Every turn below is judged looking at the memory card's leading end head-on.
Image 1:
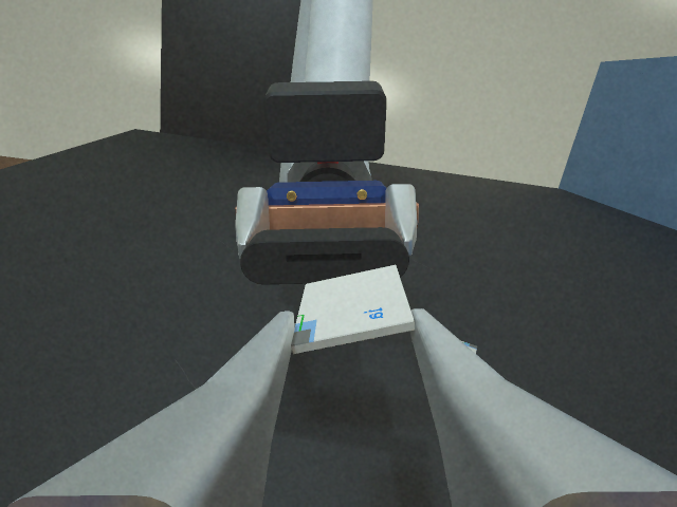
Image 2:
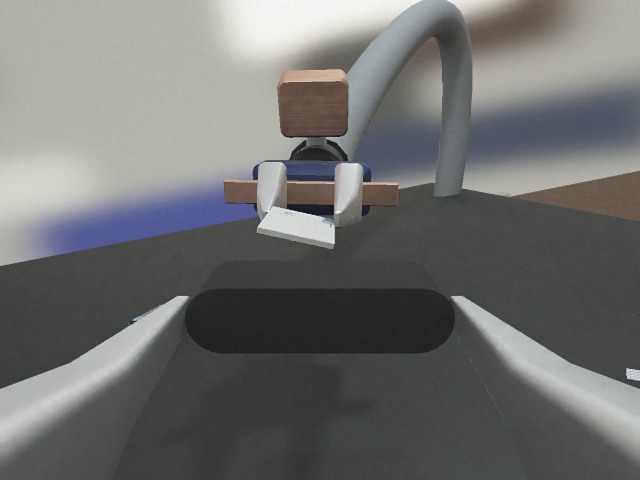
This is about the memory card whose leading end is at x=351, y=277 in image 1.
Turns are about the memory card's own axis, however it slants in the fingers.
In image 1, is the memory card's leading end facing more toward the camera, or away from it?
Away
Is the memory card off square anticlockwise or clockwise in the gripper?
Clockwise
